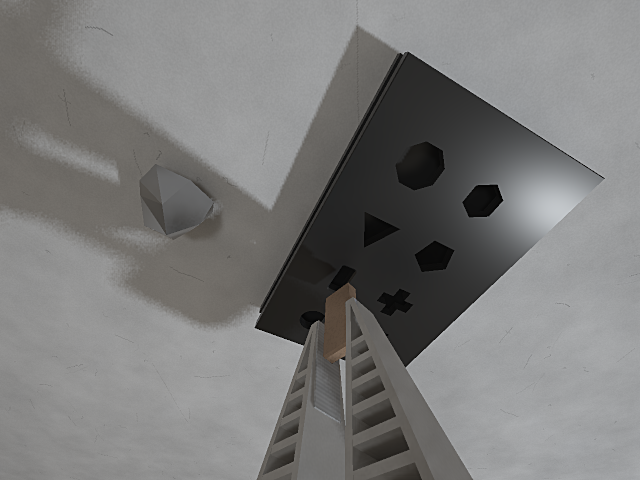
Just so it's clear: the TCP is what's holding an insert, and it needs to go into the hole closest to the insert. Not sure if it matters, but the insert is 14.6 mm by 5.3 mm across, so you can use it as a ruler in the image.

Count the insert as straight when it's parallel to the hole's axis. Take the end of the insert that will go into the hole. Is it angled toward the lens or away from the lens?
Away from the lens

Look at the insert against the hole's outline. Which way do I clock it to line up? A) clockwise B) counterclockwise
B

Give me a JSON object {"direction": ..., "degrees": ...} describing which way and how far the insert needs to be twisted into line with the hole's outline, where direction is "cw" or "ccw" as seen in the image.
{"direction": "ccw", "degrees": 19}

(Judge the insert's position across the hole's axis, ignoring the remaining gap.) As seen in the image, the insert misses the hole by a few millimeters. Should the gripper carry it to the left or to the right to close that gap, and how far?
To the right, 1 mm
